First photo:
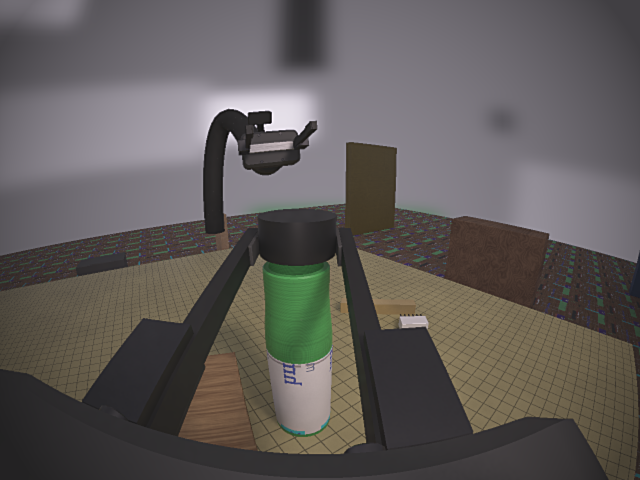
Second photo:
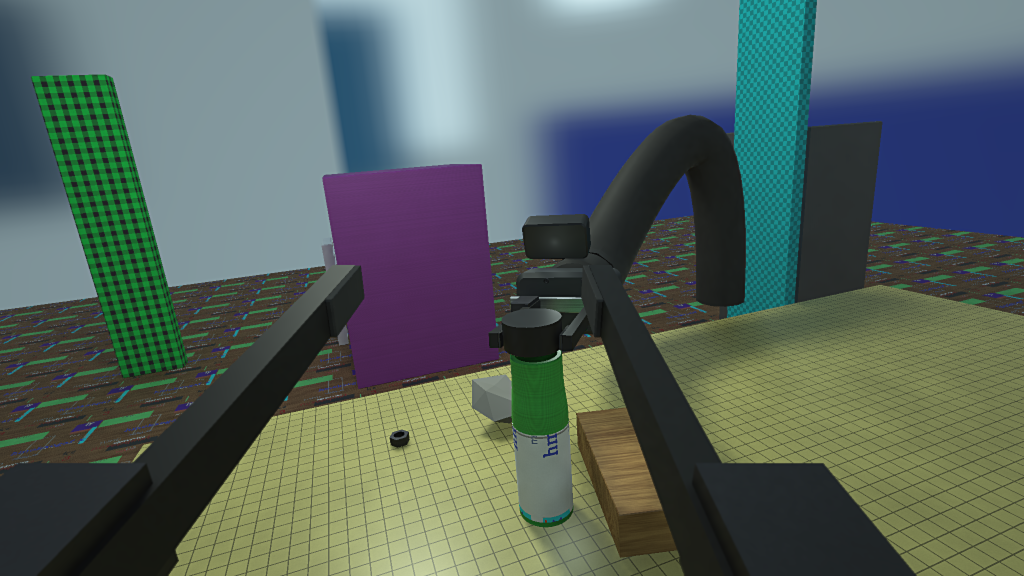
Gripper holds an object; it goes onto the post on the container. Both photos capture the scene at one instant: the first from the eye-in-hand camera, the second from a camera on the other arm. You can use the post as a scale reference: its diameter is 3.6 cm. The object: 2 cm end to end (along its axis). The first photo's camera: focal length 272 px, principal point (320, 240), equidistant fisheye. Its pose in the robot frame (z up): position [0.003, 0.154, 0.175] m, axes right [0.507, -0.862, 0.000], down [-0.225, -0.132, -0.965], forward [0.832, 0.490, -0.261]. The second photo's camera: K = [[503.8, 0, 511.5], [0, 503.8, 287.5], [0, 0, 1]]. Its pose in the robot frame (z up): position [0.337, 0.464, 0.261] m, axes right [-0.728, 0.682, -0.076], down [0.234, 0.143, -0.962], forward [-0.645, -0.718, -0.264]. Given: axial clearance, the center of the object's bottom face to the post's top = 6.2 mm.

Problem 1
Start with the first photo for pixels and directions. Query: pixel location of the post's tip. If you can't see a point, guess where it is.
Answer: (296, 264)
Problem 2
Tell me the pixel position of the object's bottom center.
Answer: (297, 252)
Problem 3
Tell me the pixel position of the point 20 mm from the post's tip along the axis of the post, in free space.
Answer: (295, 227)
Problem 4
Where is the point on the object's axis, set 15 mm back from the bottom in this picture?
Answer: (297, 224)
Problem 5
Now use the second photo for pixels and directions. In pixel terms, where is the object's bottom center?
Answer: (533, 345)
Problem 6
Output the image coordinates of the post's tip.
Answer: (535, 353)
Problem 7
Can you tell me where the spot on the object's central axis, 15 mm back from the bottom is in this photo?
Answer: (531, 324)
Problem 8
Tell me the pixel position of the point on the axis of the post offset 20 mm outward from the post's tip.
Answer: (533, 326)
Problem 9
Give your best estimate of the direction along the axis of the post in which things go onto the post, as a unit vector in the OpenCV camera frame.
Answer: [0.08, 0.96, 0.26]
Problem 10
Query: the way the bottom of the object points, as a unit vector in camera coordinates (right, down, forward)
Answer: [0.08, 0.96, 0.26]
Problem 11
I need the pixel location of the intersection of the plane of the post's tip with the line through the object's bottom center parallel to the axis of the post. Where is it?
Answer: (534, 354)
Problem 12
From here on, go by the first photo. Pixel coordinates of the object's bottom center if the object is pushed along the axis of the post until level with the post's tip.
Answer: (297, 263)
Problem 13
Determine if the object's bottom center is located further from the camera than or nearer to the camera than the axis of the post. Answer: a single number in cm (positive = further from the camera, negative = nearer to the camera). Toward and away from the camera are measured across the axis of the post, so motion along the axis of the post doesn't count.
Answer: 0.14
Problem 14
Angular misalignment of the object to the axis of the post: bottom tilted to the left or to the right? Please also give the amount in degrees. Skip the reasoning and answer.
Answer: left, 0.5°
